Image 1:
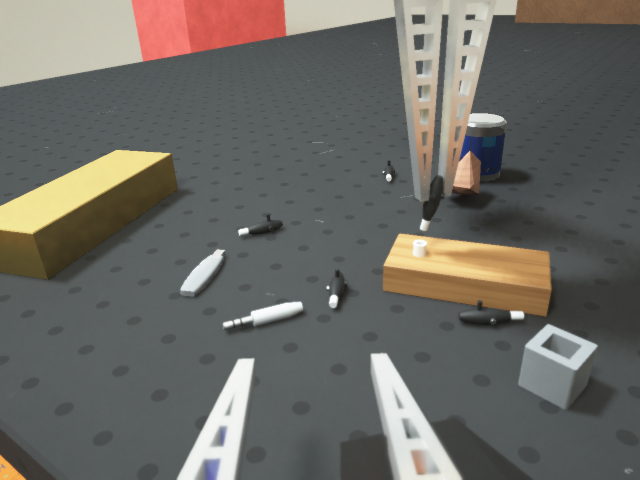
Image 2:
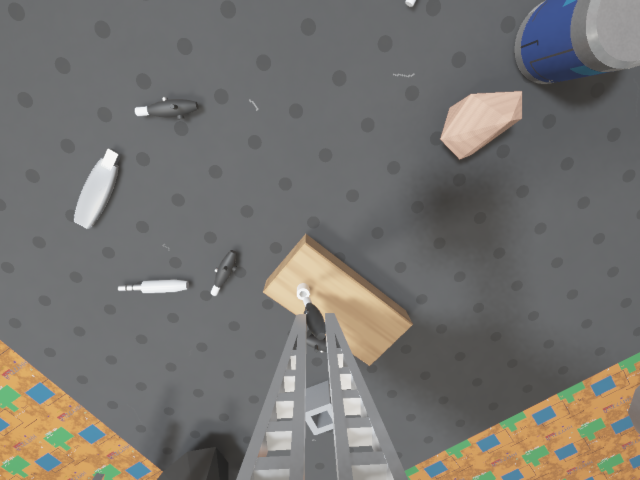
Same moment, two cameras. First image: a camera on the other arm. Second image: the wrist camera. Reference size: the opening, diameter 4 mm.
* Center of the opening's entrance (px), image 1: (420, 243)
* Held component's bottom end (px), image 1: (423, 229)
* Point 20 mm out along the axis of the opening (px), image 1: (422, 206)
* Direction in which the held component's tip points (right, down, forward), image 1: [-0.18, 0.88, 0.43]
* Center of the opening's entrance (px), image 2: (303, 294)
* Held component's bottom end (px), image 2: (306, 299)
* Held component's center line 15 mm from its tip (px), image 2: (313, 317)
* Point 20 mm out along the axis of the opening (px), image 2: (302, 315)
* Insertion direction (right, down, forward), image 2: [-0.03, -0.32, 0.95]
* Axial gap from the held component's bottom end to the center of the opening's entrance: 7.0 mm
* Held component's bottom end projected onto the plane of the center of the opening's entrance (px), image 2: (306, 292)
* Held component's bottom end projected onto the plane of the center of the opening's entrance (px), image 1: (422, 241)

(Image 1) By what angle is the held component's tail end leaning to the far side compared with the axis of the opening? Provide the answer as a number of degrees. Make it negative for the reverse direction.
+3.7

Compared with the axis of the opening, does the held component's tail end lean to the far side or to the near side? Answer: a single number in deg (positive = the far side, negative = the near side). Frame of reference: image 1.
+3.7

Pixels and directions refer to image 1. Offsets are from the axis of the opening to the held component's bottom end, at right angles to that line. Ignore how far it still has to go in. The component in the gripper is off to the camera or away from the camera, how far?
Away from the camera, 1.6 mm.

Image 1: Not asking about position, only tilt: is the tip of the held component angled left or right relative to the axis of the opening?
Left

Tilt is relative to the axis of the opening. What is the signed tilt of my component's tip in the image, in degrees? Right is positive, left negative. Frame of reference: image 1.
-12.1°

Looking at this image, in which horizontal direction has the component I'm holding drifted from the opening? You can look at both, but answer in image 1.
To the right.
